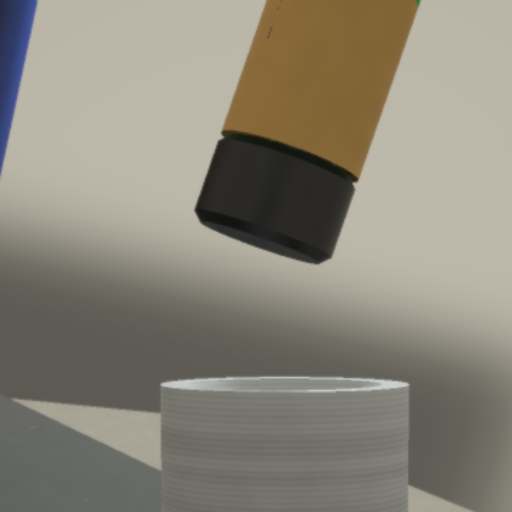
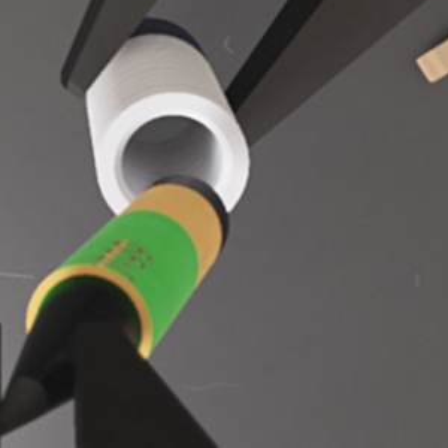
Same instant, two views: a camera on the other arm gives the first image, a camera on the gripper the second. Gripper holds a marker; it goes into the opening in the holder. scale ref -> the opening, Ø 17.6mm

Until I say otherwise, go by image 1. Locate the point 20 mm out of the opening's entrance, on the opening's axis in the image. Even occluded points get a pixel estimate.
[284, 190]
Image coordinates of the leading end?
[259, 243]
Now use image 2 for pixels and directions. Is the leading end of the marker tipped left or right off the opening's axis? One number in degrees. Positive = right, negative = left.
13
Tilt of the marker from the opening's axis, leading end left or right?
right
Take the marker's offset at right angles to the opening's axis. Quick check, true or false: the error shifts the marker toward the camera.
False
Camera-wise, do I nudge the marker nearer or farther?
nearer
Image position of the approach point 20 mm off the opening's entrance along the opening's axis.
[186, 208]
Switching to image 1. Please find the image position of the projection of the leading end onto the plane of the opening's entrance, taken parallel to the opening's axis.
[260, 382]
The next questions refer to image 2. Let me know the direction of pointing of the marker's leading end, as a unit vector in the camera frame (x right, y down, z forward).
[0.27, -0.09, 0.96]
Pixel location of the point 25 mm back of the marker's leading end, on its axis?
[151, 256]
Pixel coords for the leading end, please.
[182, 220]
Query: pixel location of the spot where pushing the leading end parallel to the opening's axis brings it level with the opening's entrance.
[173, 188]
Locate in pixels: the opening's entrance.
[173, 165]
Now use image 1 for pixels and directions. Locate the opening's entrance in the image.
[284, 383]
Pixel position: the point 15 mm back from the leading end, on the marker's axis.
[306, 108]
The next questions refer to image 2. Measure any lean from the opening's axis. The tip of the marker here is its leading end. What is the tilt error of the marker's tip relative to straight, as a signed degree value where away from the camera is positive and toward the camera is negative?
+14°
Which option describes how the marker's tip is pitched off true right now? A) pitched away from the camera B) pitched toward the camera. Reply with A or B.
A
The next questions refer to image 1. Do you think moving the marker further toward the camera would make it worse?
No
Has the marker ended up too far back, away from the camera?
Yes
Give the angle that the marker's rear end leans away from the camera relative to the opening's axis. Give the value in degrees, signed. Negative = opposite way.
3
